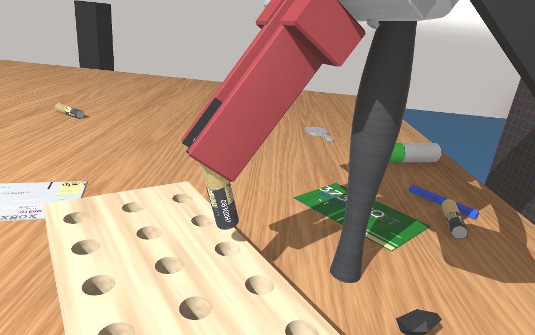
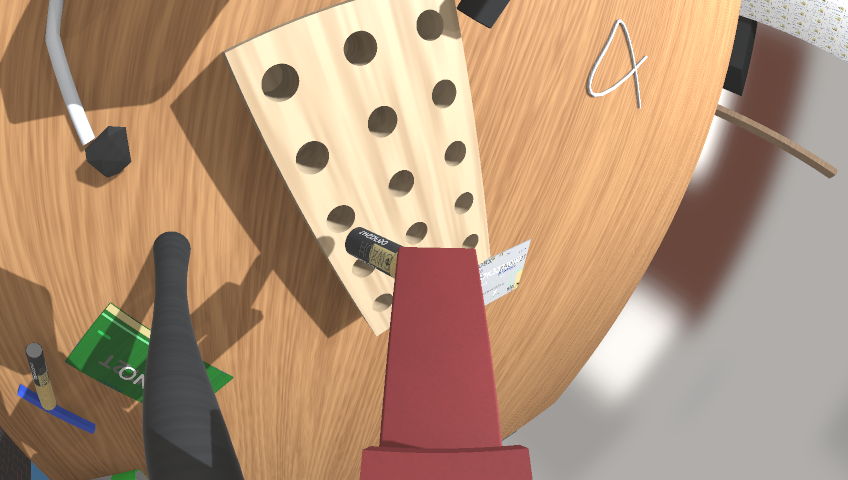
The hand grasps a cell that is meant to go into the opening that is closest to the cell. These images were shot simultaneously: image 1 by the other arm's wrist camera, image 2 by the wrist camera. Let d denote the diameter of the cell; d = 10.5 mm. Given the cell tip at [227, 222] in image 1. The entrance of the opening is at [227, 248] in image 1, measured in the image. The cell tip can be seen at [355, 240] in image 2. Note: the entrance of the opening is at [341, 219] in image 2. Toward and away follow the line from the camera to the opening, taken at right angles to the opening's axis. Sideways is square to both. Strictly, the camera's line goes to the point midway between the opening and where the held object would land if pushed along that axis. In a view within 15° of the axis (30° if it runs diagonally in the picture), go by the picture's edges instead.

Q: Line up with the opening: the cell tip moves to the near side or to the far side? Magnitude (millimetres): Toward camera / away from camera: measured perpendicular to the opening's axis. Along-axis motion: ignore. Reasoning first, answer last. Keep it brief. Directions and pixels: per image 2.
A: Image 2: tip at [355, 240], opening at [341, 219]
Image 1: tip at [227, 222], opening at [227, 248]
Let g be the gap along the axis, d the offset away from image 2's camera, and s the offset to the right in image 2
s ≈ -0.9 mm
In image 2 it looks 9.2 mm out along the axis: 0.59 g + 0.81 d = 9.2
In image 1 it looks 11.7 mm out along the axis: 0.82 g + 0.43 d - 0.37 s = 11.7
Solving: g = 12.8 mm, d = 2.0 mm
=> near side, 2.0 mm
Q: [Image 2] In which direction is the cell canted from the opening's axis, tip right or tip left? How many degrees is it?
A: left, 17°
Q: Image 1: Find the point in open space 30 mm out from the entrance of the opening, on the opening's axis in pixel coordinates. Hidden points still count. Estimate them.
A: [231, 190]
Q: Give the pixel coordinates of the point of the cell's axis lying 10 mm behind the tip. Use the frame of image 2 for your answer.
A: [374, 250]
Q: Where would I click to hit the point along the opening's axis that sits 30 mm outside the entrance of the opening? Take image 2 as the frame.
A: [377, 262]
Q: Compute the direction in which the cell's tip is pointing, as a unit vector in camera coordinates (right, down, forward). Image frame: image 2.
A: [-0.76, -0.31, 0.56]
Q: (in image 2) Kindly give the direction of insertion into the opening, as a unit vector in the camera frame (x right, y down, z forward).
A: [-0.56, -0.49, 0.67]
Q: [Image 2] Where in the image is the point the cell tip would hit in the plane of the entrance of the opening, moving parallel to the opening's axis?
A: [342, 224]
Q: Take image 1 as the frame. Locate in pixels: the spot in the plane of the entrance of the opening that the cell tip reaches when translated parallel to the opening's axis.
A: [226, 246]
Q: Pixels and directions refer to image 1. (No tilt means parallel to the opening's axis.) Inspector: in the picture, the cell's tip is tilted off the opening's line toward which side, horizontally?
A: Right
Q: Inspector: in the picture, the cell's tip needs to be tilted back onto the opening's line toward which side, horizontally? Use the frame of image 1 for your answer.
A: Left
